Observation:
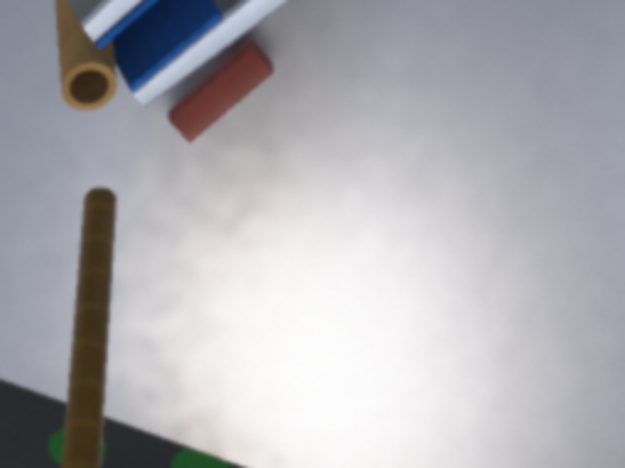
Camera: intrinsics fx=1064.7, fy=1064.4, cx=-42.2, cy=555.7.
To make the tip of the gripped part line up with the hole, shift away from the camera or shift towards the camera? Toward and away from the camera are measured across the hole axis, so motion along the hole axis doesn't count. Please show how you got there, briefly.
Tip at (100, 200), hole at (89, 87)
Gap along the axis ≈ 19.8 mm
Pushed straight in, it lands at (92, 115)
Its miss has a component of 28.2 px away from the camera
Scale that way ≈ 5.05 px/mm
Offset = 28.2 / 5.05 = 5.6 mm
Answer: towards
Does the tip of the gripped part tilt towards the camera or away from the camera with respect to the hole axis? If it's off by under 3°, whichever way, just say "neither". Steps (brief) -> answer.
Tip at (100, 200)
50 mm back along its center line: (82, 452)
If it were straight, that would be at (124, 464)
The difference has a component of 13.2 px towards the camera
At about 4.02 px/mm, that's 13.2 / 4.02 = 3.3 mm
Its back end leans asin(3.3 / 50) = 4° that way, so its tip points away from the camera
Answer: away
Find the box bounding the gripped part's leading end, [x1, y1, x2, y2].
[83, 187, 116, 213]
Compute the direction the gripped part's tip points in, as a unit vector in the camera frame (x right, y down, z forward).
[0.12, -0.85, 0.51]
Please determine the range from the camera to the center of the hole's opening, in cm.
19.2 cm
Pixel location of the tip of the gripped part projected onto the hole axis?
(96, 173)
